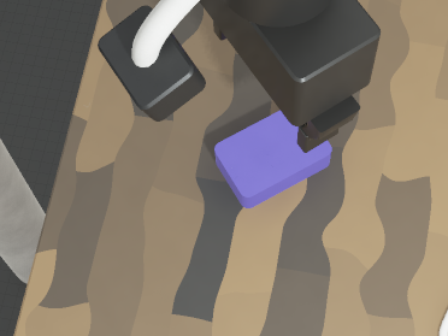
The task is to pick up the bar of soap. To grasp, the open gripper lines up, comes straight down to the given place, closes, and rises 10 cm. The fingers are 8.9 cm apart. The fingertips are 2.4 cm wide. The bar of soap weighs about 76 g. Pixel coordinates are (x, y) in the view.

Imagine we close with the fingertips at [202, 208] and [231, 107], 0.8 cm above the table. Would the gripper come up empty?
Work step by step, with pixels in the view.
Way in: clear.
The fingers overlap it by 1.6 cm from their tips.
They meet a corner or a slope.
That's too steep for friction to hold.
Answer: Yes
